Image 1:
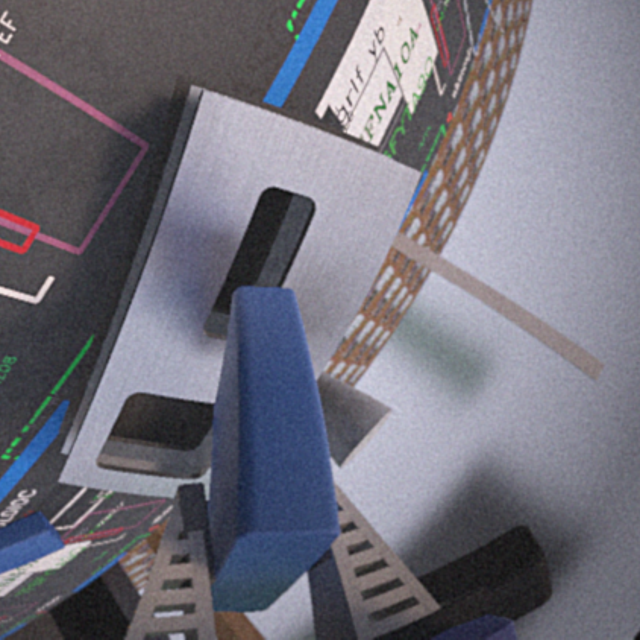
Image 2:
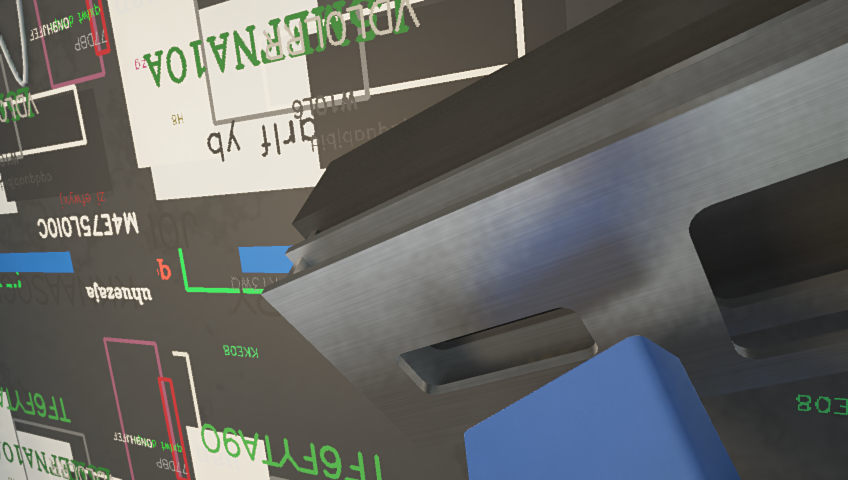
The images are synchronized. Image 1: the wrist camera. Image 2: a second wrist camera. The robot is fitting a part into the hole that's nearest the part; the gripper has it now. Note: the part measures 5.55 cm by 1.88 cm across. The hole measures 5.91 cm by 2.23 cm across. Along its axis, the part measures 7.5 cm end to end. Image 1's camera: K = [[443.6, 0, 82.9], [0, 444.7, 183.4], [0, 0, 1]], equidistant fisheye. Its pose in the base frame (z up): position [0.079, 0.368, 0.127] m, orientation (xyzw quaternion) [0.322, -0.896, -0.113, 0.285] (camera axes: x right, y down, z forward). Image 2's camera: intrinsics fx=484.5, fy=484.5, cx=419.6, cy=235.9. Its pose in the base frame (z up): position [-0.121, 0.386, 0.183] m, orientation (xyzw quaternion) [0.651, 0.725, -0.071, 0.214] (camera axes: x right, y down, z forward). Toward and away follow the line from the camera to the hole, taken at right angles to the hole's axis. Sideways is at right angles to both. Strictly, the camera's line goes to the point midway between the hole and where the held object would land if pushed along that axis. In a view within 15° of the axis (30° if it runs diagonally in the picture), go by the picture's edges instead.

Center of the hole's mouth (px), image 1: [259, 271]
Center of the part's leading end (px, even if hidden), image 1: [251, 356]
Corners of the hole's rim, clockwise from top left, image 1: [264, 182], [320, 200], [252, 345], [198, 335]
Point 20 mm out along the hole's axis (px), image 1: [279, 303]
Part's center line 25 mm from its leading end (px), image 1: [255, 416]
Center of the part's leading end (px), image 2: [562, 399]
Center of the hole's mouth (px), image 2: [491, 356]
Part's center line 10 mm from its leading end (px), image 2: [573, 439]
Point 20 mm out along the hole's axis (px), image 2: [487, 415]
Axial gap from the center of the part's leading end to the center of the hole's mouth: 0.0200 m
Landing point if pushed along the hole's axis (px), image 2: [557, 337]
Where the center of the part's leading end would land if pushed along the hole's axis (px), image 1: [236, 322]
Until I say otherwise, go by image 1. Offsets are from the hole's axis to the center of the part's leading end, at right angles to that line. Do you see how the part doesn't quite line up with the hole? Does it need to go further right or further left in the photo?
It needs to go further right.
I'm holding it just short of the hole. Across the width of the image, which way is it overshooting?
To the left.
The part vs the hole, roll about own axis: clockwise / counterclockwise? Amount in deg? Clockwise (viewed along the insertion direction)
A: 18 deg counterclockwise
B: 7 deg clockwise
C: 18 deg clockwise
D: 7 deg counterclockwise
A
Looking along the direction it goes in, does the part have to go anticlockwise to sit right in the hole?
No
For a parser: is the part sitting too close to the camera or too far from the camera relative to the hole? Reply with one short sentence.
It is too far from the camera.
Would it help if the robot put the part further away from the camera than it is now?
No
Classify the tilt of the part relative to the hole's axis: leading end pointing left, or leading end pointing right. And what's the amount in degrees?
12 deg right
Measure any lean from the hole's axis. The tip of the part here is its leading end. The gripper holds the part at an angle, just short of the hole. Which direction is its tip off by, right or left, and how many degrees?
Right, 12 degrees
